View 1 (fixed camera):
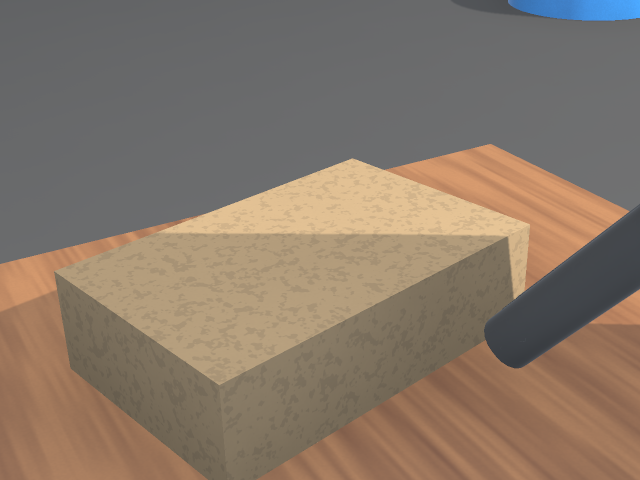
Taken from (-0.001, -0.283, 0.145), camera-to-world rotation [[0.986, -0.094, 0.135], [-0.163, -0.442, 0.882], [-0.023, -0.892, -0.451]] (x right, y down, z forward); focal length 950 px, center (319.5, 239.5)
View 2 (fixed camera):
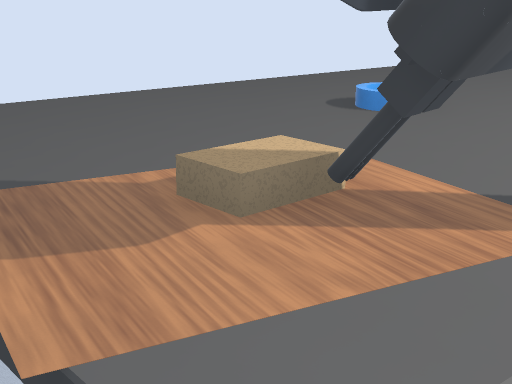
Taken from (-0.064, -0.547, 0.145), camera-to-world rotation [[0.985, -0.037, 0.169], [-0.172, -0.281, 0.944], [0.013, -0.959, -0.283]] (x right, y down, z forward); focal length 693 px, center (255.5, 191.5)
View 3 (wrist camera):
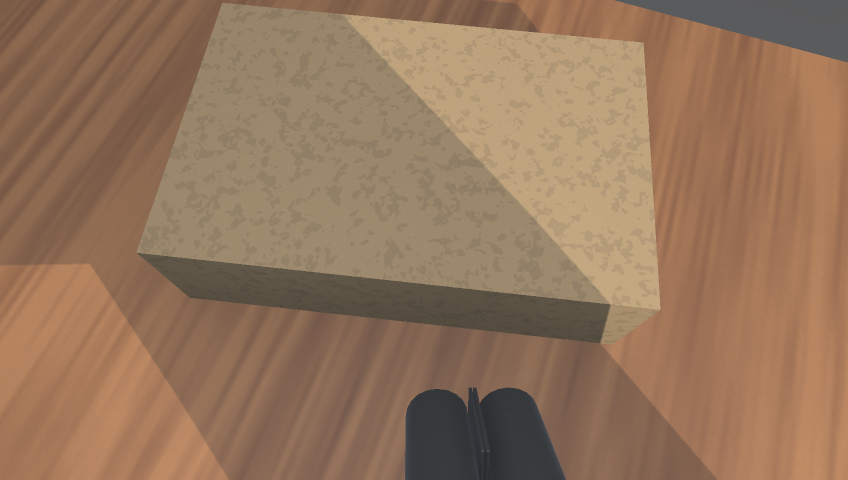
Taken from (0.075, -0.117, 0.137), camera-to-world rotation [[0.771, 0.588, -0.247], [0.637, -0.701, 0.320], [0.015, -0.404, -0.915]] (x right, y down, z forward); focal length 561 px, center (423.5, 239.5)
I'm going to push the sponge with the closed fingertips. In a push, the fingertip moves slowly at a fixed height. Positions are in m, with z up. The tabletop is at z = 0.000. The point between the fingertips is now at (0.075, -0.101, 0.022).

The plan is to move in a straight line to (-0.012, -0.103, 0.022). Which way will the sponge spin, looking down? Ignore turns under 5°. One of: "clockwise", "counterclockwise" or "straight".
clockwise
